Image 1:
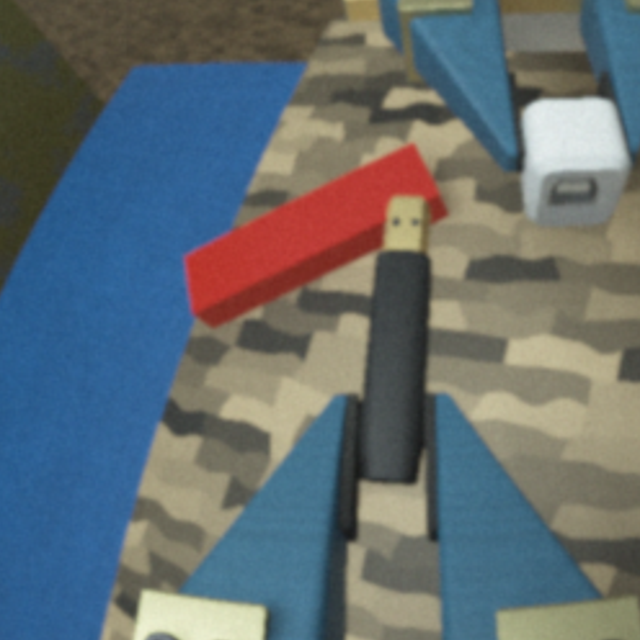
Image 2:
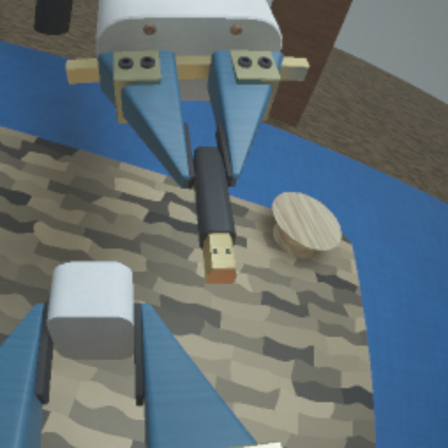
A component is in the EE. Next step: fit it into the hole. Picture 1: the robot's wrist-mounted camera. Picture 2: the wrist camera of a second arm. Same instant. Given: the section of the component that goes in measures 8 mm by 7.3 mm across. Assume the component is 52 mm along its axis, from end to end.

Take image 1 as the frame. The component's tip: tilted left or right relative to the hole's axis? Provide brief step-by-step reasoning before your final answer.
Tip at [409, 206]
50 mm back along its center line: [389, 471]
If it were straight, that would be at [410, 471]
The difference has a component of 20.2 px left
At about 6.22 px/mm, that's 20.2 / 6.22 = 3.2 mm
Its rear end leans asin(3.2 / 50) = 4° that way, so its tip points right
Answer: right
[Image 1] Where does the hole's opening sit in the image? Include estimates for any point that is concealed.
[573, 191]
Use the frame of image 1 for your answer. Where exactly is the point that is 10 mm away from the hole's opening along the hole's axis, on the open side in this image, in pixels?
[581, 236]
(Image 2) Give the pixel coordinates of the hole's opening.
[98, 279]
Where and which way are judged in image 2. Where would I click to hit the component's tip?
[221, 276]
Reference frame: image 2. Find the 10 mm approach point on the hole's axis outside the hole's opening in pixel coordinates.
[100, 248]
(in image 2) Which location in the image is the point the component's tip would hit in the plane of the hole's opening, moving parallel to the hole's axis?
[222, 279]
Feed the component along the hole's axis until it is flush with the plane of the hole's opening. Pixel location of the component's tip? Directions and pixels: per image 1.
[409, 203]
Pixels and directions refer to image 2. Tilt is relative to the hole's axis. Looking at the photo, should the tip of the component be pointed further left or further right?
It should be pointed further right.
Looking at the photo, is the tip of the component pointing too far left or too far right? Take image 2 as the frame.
It's pointing too far left.
